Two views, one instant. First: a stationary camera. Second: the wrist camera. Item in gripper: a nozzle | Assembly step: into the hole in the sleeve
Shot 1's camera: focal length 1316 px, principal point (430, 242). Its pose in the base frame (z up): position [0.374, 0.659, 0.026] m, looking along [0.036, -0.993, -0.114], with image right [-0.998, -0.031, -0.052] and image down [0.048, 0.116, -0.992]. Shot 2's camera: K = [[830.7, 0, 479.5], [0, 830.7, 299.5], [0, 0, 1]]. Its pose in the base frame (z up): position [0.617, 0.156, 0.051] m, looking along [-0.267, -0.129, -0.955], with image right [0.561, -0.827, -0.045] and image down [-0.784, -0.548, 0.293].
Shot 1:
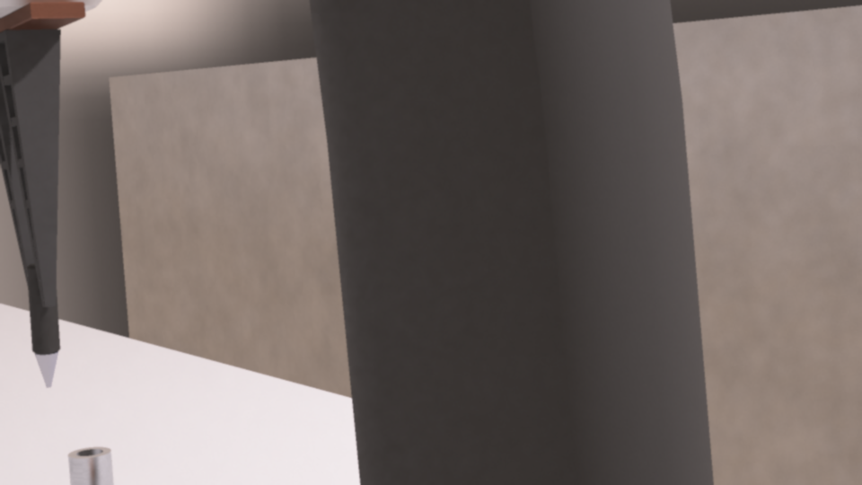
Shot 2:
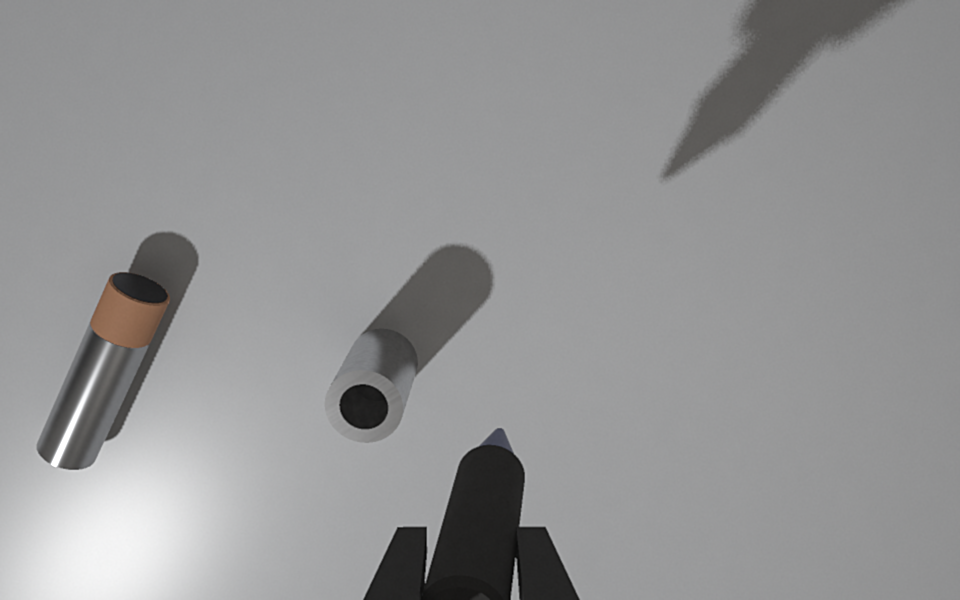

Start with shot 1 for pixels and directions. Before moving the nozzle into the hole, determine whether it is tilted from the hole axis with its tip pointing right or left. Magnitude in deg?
left, 1 deg

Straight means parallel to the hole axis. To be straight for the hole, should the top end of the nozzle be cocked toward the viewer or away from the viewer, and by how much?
Away from the viewer, 4°

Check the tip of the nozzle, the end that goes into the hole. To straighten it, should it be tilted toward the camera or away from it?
Toward the camera

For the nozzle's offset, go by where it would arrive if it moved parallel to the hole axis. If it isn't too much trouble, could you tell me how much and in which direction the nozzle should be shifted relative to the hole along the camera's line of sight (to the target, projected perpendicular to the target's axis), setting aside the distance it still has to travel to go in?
27.1 mm toward the camera

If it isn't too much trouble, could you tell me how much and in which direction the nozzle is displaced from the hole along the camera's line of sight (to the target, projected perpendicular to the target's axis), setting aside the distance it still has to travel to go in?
27.1 mm away from the camera
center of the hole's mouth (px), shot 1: (89, 452)
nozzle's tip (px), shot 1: (48, 387)
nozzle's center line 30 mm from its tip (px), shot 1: (44, 317)
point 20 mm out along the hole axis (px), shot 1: (85, 404)
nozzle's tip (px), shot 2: (499, 432)
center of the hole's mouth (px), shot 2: (363, 407)
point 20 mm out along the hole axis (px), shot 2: (345, 449)
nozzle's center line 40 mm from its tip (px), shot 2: (474, 559)
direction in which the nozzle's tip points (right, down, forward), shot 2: [0.11, -0.29, 0.95]
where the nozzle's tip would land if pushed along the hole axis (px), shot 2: (502, 383)
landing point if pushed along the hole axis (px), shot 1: (53, 440)

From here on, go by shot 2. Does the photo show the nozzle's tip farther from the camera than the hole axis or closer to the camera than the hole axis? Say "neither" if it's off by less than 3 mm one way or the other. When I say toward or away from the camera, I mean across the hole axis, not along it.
closer

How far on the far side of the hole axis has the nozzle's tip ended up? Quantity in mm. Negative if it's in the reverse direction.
-12.9
